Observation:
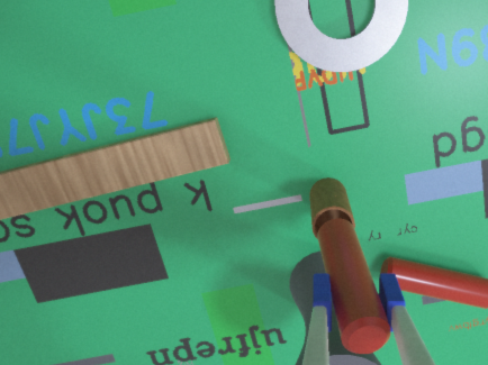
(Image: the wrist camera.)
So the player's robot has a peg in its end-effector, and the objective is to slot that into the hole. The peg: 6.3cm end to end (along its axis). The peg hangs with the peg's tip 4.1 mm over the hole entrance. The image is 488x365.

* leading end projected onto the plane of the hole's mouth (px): (334, 228)
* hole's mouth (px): (333, 226)
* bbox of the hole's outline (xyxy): [314, 209, 352, 243]
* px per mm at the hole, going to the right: 2.2
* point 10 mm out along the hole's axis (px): (335, 236)
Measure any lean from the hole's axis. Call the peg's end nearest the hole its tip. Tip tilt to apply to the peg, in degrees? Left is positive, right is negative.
-4°
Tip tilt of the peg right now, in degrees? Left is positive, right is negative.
+4°
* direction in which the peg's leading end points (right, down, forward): [-0.13, -0.48, 0.87]
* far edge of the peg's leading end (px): (337, 243)
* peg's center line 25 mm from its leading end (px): (346, 267)
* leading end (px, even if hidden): (335, 232)
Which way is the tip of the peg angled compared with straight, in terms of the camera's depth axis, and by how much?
Toward the camera, 10°
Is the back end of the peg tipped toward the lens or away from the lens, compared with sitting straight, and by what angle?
Away from the lens, 10°
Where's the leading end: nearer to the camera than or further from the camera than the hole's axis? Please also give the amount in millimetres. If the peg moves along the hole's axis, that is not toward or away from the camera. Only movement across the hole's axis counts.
0.8 mm further
